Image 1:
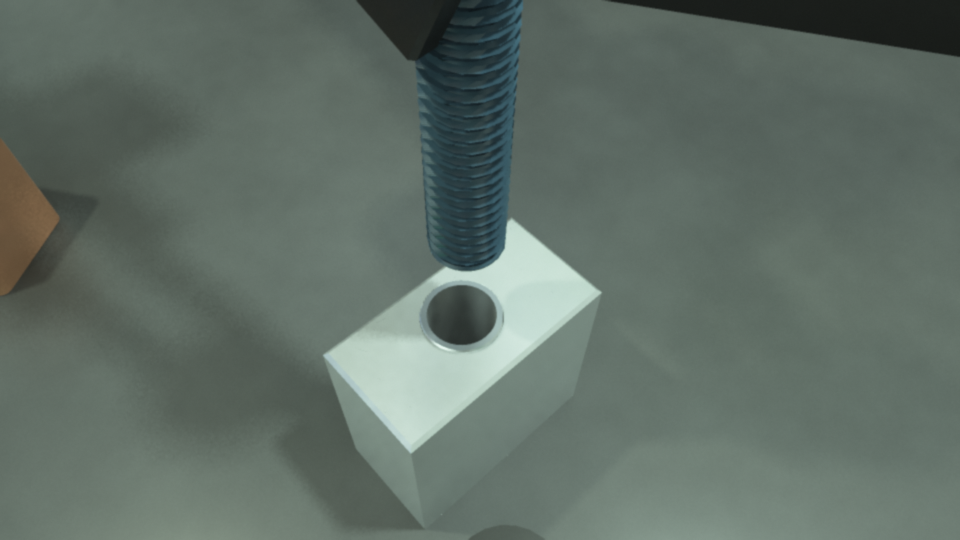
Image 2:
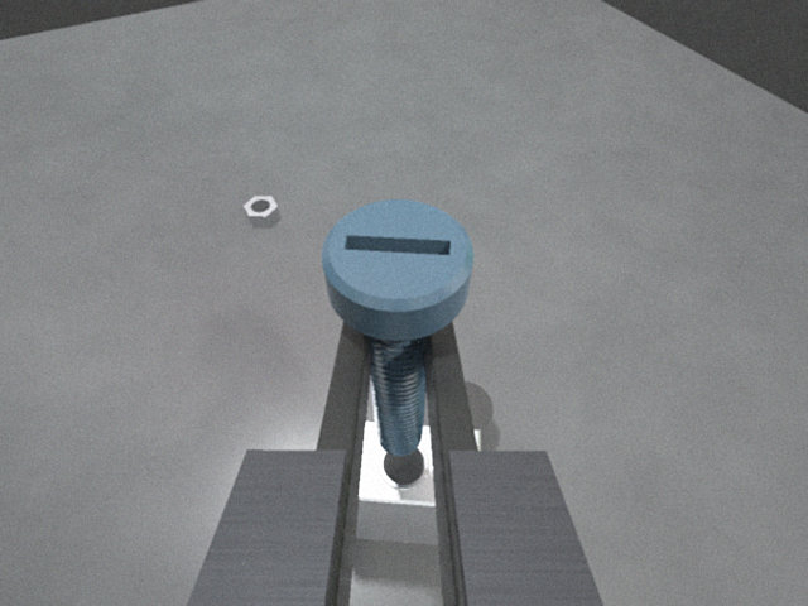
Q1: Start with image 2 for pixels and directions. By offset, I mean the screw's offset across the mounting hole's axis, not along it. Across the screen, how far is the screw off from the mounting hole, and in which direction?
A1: 2 mm to the left

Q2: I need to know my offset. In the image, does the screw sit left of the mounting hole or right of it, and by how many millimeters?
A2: Left of it, 2 mm
